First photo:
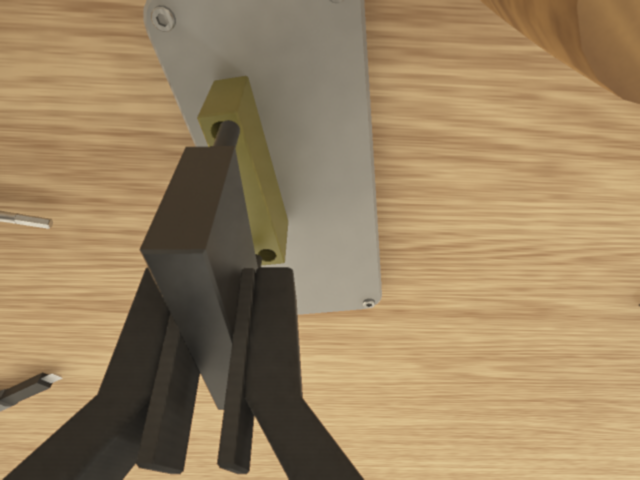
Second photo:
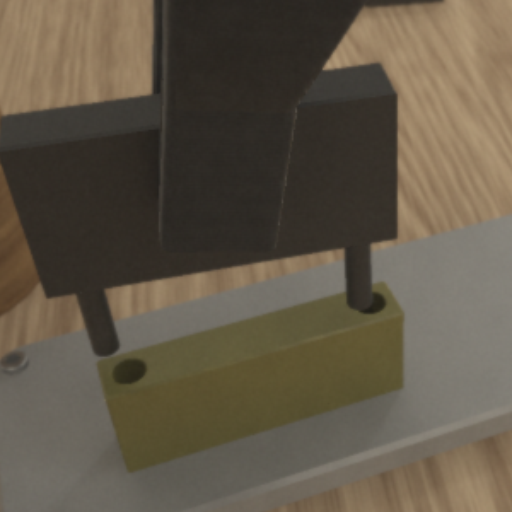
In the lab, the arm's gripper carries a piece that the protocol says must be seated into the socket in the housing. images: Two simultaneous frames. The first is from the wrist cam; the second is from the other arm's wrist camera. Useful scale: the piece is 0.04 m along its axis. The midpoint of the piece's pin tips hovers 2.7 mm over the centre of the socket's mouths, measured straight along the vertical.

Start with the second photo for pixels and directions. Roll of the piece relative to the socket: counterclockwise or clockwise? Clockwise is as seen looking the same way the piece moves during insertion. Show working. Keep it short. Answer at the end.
Across its leading end, its midline runs from [93, 352] to [371, 301]
Matched to the socket, that would run from [95, 365] to [366, 290]
So it's rolled about 8° clockwise
Final answer: clockwise
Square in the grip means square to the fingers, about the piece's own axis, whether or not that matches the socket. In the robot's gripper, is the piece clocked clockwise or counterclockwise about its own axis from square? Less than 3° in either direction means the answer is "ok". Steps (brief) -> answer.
Across its leading end, its midline runs from [93, 352] to [371, 301]
Square in the fingers, that would run from [93, 351] to [372, 302]
So it's rolled about 1° counterclockwise
Final answer: ok
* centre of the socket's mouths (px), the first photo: [248, 202]
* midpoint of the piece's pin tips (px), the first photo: [244, 202]
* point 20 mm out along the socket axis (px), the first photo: [236, 262]
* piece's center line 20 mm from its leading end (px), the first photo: [231, 264]
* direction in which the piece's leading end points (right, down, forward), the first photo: [0.00, -0.71, 0.71]
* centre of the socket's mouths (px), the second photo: [253, 335]
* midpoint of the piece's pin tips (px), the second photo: [235, 326]
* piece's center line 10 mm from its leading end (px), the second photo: [228, 278]
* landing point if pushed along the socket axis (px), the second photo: [237, 338]
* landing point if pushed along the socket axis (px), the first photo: [246, 195]
